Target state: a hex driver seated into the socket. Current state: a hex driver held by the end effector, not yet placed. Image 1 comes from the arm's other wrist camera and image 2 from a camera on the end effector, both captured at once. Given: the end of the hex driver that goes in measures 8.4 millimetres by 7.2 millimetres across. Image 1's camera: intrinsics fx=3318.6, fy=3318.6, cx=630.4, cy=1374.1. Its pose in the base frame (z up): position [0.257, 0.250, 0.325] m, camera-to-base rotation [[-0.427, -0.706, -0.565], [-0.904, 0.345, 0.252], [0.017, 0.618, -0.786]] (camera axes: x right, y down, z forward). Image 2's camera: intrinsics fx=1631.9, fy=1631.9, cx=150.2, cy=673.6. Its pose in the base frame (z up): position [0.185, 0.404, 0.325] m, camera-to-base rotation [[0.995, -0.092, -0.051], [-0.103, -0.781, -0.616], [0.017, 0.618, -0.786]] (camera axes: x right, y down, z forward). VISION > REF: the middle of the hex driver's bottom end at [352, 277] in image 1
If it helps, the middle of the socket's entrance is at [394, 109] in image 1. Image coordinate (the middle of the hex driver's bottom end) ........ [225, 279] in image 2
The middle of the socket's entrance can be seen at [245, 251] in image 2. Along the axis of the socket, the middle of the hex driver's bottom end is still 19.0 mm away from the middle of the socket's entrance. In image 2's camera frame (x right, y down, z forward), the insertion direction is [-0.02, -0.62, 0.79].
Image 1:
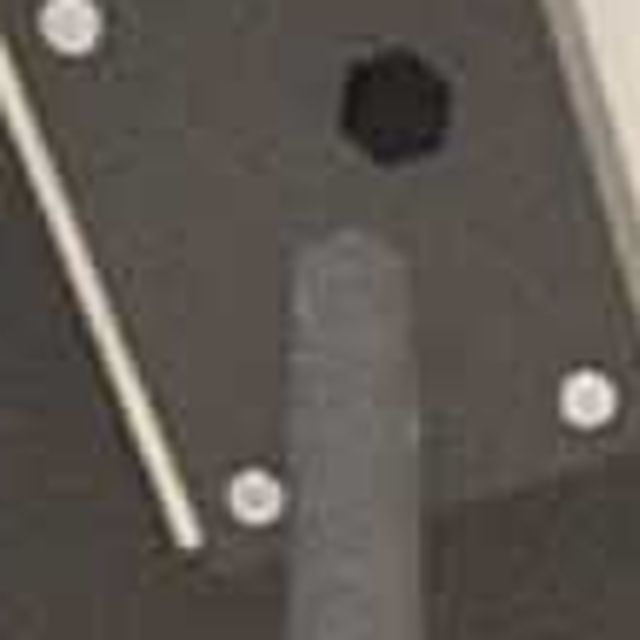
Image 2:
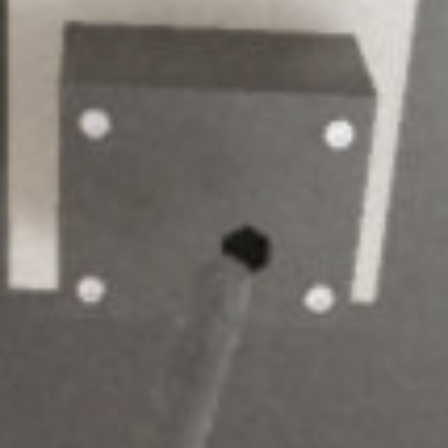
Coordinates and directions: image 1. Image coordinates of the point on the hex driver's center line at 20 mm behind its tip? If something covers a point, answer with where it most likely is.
[353, 442]

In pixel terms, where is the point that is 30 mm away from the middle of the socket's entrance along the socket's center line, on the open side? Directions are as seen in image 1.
[376, 255]

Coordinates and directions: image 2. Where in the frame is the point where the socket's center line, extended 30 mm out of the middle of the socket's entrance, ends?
[258, 337]

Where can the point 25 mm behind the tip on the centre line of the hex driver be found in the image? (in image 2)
[200, 352]

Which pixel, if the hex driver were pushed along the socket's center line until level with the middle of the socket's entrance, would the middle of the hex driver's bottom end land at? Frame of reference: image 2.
[219, 227]

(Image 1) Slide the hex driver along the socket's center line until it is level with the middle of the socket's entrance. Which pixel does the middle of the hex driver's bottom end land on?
[364, 184]

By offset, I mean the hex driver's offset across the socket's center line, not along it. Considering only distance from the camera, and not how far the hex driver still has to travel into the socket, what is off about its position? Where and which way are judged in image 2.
It is too close to the camera

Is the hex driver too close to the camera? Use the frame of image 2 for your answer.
Yes.

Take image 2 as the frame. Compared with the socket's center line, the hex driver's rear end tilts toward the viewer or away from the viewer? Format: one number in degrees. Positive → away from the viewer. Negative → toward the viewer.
-3

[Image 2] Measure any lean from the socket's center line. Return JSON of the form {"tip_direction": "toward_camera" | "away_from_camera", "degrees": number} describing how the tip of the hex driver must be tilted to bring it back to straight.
{"tip_direction": "toward_camera", "degrees": 3}

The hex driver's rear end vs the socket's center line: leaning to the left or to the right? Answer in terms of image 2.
Left
